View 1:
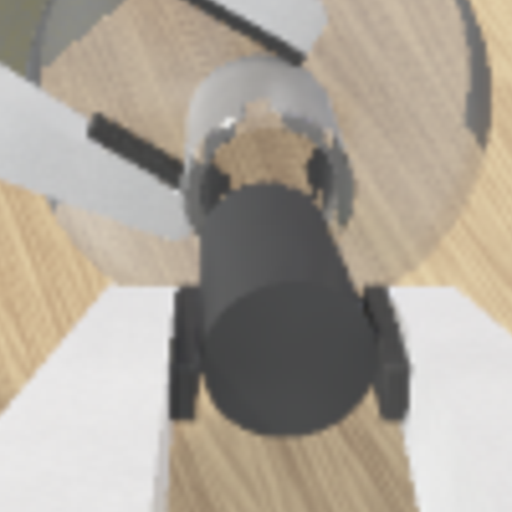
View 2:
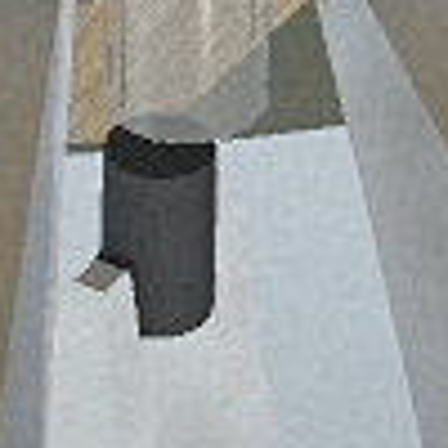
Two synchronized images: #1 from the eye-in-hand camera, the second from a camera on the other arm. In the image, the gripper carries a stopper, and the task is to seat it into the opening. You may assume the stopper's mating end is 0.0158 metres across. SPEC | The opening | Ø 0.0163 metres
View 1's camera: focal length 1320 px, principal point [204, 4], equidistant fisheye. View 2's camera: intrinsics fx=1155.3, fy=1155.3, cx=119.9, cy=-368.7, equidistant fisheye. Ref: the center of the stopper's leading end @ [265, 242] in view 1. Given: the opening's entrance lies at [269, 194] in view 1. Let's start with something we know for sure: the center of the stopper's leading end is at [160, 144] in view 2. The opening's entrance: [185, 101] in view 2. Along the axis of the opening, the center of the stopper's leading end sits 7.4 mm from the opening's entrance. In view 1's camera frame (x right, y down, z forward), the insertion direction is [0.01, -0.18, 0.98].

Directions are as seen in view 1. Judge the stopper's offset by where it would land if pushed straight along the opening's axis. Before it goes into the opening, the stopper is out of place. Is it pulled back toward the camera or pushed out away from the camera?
Pushed out

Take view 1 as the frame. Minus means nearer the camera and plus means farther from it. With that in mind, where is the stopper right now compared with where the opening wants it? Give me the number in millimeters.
+3.1 mm

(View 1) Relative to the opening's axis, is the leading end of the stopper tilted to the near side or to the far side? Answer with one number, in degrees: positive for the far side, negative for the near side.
-3

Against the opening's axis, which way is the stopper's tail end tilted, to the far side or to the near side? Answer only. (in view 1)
far side

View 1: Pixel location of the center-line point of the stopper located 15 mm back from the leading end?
[276, 298]

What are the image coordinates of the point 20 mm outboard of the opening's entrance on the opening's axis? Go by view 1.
[276, 255]

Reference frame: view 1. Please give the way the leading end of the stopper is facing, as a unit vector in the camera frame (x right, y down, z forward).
[-0.04, -0.22, 0.98]

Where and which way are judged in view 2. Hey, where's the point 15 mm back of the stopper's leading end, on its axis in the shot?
[158, 228]

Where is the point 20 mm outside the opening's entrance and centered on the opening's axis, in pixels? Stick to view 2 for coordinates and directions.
[183, 223]

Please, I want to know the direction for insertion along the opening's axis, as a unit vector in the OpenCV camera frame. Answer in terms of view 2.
[-0.01, -0.99, -0.14]

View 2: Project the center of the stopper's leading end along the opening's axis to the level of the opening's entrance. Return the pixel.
[160, 97]

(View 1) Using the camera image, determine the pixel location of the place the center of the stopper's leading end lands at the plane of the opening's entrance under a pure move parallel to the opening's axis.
[263, 220]

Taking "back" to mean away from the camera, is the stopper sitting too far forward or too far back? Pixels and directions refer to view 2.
too far back

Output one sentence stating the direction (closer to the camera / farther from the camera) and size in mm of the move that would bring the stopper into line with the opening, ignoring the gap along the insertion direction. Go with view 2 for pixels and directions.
Move it 1.0 mm closer to the camera.
